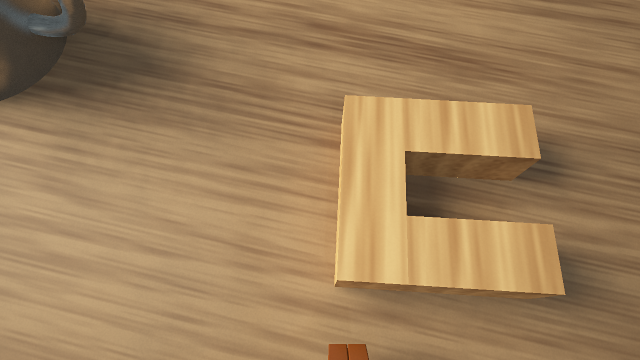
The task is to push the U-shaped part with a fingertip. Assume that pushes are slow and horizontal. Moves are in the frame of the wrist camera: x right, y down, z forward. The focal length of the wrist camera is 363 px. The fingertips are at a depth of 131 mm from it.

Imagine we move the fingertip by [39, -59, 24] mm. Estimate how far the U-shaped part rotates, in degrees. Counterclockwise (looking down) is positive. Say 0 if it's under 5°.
0

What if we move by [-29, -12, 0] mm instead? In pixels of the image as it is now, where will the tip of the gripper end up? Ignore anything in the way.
[266, 325]
